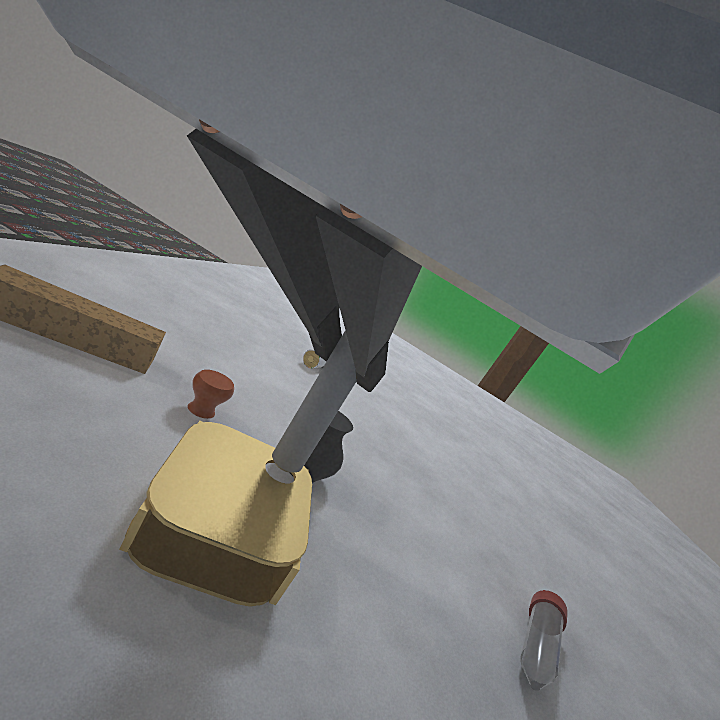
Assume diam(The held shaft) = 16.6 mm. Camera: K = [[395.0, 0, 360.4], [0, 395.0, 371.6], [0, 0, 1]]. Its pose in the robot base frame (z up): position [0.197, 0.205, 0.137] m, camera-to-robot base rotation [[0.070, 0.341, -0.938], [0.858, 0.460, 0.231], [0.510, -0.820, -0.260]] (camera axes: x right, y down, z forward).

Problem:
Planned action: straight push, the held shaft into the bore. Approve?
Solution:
Yes. It's lined up and straight, so guide it straight in.
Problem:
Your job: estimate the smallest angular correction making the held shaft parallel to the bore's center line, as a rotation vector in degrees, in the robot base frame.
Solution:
[0, 0, 0]
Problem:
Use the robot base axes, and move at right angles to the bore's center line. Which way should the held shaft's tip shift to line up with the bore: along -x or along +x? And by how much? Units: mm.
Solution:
0 mm
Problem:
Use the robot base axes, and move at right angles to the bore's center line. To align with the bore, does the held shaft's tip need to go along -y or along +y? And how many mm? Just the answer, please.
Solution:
0 mm
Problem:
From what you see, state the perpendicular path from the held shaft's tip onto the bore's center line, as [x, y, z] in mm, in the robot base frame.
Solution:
[-0.1, 0.0, 0.0]
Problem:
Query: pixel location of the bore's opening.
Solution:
[280, 471]
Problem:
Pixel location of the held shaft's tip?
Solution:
[285, 463]
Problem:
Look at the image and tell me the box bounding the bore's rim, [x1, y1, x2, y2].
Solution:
[265, 459, 295, 483]
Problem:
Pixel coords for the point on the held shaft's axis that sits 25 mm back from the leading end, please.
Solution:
[309, 424]
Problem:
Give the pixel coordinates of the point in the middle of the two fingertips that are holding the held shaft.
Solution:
[349, 362]
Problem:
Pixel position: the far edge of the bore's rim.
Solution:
[285, 463]
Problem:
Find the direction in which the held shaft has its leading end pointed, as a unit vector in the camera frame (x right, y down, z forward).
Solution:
[-0.51, 0.82, 0.26]
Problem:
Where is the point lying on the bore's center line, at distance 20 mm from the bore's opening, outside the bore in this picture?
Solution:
[299, 440]
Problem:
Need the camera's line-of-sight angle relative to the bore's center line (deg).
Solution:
57
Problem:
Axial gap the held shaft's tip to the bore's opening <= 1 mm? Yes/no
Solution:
No
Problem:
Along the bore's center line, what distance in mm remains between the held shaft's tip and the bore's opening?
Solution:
5 mm
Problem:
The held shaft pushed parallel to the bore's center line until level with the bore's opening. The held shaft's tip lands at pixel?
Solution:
[280, 471]
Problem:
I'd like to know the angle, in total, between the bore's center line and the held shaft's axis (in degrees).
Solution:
0
